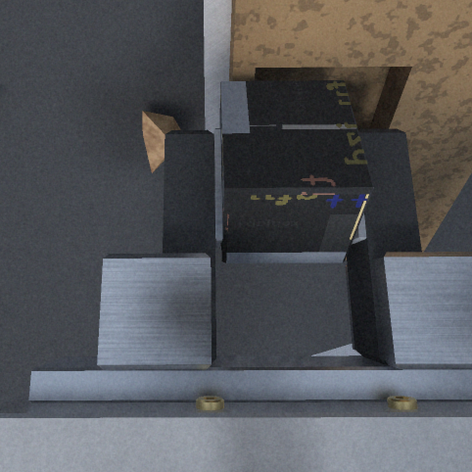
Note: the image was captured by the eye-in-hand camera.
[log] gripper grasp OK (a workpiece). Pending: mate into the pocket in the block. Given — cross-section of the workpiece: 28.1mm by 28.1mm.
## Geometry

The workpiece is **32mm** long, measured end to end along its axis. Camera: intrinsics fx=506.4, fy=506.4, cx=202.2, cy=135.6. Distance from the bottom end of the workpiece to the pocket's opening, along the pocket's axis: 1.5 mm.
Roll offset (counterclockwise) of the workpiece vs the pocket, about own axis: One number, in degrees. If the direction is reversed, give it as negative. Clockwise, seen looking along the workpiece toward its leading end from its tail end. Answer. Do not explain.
0.0

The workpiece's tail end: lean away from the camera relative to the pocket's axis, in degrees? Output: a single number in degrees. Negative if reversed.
+0.2

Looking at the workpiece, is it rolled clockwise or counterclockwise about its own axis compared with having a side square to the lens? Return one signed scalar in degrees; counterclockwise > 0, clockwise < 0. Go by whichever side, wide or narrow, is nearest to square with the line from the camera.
-10.7

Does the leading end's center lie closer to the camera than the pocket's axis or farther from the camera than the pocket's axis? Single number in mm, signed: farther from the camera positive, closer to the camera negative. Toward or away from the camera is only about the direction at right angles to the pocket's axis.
-5

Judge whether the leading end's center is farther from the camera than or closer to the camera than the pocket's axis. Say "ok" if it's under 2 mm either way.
Closer
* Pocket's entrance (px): (321, 121)
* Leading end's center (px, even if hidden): (276, 120)
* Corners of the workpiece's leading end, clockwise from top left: (224, 81), (338, 80), (320, 154), (222, 154)
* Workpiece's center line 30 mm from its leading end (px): (289, 223)
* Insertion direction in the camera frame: [0.00, -0.74, 0.68]
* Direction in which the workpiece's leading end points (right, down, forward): [0.00, -0.74, 0.67]
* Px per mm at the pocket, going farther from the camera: 2.7
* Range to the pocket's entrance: 13.2 cm
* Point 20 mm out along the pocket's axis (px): (335, 184)
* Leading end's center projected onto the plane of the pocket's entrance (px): (275, 116)
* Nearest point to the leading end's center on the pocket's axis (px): (322, 125)
